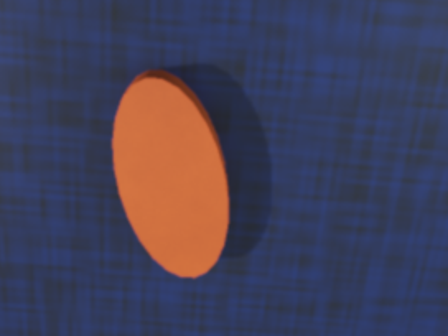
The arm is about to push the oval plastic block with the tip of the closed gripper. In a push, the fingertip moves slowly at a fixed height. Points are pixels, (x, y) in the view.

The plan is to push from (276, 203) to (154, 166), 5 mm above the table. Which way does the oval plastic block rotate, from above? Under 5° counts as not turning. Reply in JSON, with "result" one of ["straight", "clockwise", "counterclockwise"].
{"result": "straight"}
